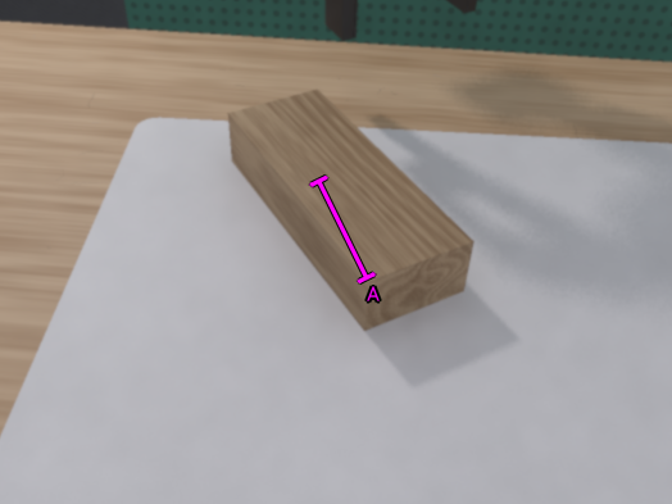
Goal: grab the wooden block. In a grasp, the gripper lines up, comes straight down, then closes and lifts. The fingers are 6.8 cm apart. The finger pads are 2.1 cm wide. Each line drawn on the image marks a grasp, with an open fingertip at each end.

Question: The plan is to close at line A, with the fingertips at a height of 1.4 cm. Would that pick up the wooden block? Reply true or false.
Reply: false
